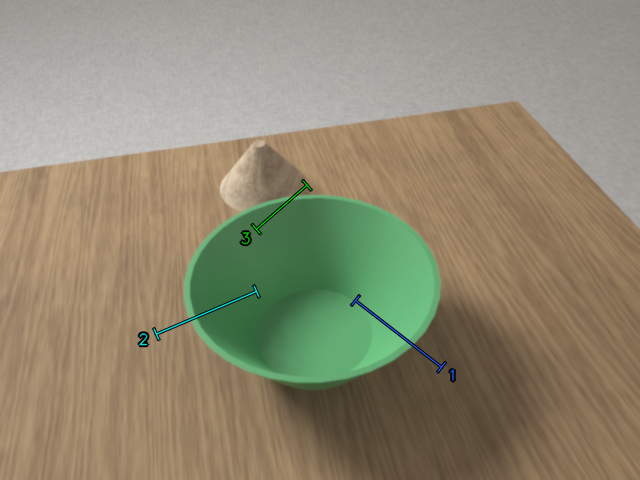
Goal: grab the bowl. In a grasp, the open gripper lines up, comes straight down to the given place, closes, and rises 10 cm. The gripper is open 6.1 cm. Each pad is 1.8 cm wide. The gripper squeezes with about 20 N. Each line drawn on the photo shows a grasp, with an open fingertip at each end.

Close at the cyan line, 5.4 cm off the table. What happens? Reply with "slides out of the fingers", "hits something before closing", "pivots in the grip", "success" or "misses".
pivots in the grip
